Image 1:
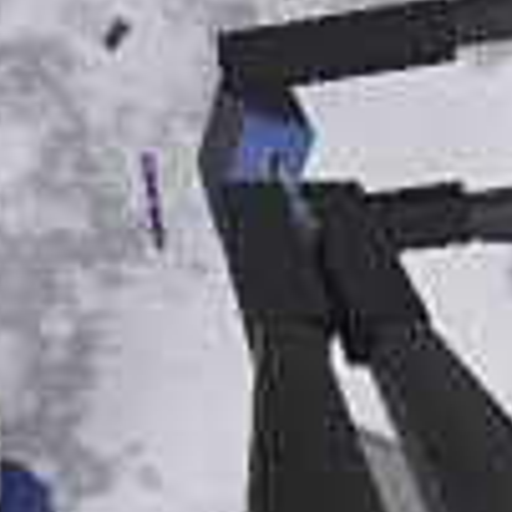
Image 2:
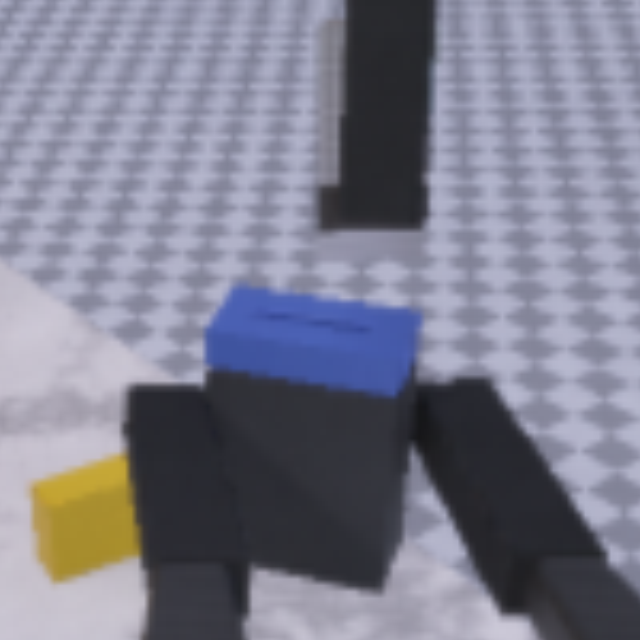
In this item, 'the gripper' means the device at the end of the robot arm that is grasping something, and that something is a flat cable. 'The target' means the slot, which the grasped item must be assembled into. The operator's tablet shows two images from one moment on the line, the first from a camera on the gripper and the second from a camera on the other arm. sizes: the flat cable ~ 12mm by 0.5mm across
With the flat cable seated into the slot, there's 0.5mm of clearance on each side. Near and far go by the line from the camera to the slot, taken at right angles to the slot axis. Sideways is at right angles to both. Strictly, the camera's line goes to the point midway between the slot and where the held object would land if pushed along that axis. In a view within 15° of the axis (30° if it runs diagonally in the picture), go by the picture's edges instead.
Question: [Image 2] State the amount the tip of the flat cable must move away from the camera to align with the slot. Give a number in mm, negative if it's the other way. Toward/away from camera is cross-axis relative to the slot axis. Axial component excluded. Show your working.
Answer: Image 2: tip at (370, 259), slot at (313, 320)
Image 1: tip at (264, 174), slot at (264, 187)
Let g be the gap along the axis, d the offset away from image 2's camera, and s the offset to the right in image 2
s ≈ 6.0 mm
In image 2 it looks 7.0 mm out along the axis: 0.86 g + 0.51 d - 0.01 s = 7.0
In image 1 it looks 0.7 mm across the axis (right is positive): -0.93 d + 0.37 s = 0.7
Solving: g = 7.2 mm, d = 1.6 mm
Answer: -1.6

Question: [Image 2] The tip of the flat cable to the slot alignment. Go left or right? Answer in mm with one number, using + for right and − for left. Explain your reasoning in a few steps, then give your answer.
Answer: Tip at (370, 259), slot at (313, 320)
Gap along the axis ≈ 7.2 mm
Pushed straight in, it lands at (366, 314)
Its miss has a component of 52.6 px right
Scale that way ≈ 8.76 px/mm
Offset = 52.6 / 8.76 = 6.0 mm
Answer: -6.0

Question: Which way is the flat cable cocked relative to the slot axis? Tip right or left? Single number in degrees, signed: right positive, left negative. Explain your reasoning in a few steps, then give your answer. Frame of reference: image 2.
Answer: Tip at (370, 259)
10 mm back along its center line: (372, 183)
If it were straight, that would be at (375, 178)
The difference has a component of 2.5 px left
At about 9.35 px/mm, that's 2.5 / 9.35 = 0.3 mm
Its rear end leans asin(0.3 / 10) = 2° that way, so its tip points right
Answer: 2

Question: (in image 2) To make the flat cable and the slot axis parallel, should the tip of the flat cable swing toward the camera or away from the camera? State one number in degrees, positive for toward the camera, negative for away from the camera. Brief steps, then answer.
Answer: If it were straight, the flat cable would be seen about 62° from end-on
It's seen about 56° from end-on
Its rear end leans 62 - 56 = 6° toward the camera, so its tip points away from the camera
Answer: 6

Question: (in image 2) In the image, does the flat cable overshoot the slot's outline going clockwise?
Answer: No.
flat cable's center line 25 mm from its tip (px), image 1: (306, 248)
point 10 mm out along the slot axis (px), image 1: (274, 213)
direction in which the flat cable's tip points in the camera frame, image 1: [-0.12, -0.48, 0.87]
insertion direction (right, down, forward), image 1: [-0.02, -0.46, 0.89]
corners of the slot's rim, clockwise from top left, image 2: (260, 308), (371, 324), (368, 331), (256, 315)
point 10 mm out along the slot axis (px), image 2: (316, 243)
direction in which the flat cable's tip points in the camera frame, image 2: [0.13, 0.75, 0.64]
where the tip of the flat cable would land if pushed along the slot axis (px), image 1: (257, 156)

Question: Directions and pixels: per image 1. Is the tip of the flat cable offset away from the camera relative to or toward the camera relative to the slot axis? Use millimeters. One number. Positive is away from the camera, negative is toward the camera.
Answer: -6.2

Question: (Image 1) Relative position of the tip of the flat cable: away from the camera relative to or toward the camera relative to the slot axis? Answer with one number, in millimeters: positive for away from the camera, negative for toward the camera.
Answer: -6.2
